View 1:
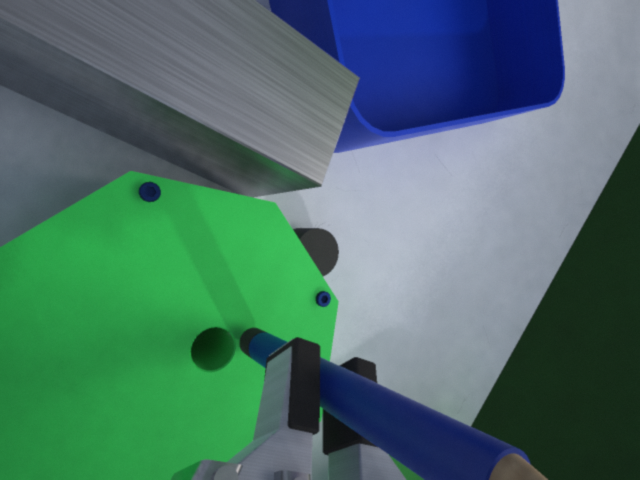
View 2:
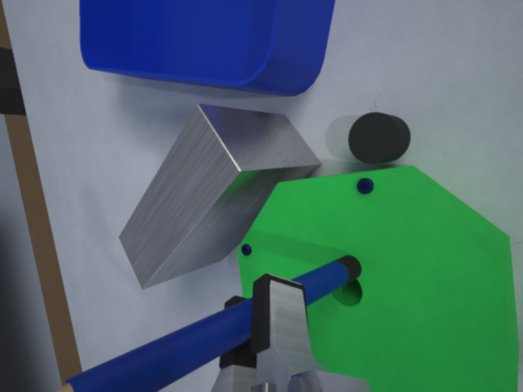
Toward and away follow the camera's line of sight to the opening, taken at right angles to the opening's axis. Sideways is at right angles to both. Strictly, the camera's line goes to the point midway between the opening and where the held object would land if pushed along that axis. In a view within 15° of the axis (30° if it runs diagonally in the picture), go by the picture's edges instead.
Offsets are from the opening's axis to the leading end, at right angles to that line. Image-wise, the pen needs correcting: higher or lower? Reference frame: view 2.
Lower
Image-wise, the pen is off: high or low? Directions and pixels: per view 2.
High
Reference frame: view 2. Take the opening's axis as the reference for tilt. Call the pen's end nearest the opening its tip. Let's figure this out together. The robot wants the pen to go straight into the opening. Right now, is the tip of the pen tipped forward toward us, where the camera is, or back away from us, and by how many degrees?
Forward toward us, 3 degrees.
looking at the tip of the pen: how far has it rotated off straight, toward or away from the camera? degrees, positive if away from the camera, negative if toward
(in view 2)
-3°
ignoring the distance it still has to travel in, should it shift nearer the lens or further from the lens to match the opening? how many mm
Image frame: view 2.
further from the lens, 13 mm
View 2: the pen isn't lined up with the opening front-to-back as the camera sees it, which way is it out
forward, toward the camera
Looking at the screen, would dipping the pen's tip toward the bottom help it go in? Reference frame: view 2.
No
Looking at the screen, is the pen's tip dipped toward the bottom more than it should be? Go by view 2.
Yes
